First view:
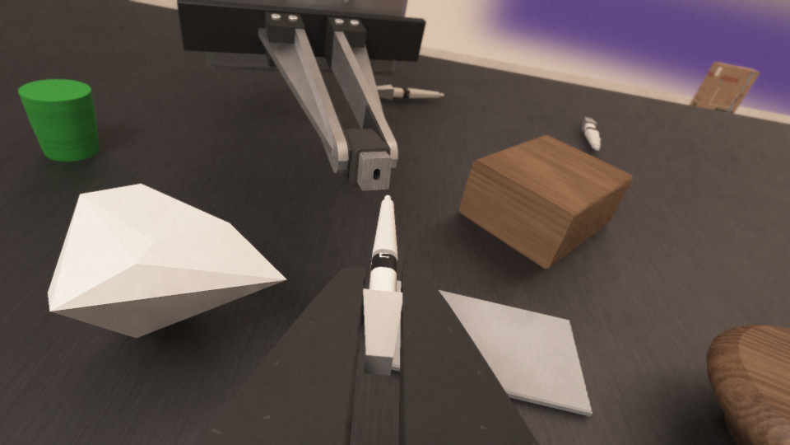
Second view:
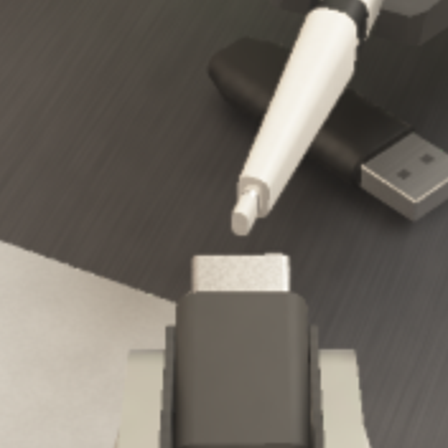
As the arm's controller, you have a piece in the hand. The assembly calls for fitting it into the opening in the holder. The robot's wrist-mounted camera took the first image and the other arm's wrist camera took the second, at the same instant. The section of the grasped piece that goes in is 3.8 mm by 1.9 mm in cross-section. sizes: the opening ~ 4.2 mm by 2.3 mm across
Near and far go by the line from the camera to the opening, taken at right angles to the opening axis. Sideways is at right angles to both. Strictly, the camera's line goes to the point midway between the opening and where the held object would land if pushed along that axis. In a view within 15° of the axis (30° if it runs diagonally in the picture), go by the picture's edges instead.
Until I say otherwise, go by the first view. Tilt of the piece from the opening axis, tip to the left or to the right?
right

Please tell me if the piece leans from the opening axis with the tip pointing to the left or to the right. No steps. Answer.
right

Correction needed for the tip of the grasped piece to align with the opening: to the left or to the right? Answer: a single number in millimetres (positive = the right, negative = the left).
2

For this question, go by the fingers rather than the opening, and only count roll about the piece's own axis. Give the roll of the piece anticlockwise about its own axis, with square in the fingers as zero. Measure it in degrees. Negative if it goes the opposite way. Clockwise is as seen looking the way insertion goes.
-3

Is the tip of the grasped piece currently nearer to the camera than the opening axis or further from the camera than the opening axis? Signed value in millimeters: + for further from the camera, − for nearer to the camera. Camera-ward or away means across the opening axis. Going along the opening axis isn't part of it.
3

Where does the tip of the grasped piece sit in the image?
[387, 200]

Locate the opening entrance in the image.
[376, 174]

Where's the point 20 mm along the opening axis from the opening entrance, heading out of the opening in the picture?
[397, 203]

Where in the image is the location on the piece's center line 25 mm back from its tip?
[384, 248]

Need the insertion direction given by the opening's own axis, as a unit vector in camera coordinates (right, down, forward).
[-0.34, -0.51, 0.79]

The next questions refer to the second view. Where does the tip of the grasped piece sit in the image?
[239, 224]

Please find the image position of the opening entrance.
[240, 291]

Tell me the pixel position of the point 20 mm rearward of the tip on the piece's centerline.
[297, 110]

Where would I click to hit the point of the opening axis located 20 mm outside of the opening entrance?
[239, 151]

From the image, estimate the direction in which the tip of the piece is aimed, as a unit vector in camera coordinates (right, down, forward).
[-0.34, 0.75, -0.56]

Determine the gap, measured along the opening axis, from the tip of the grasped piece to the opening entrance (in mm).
12

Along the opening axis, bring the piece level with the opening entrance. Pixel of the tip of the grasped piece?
[240, 310]

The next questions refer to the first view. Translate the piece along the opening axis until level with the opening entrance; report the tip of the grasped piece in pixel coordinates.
[375, 183]
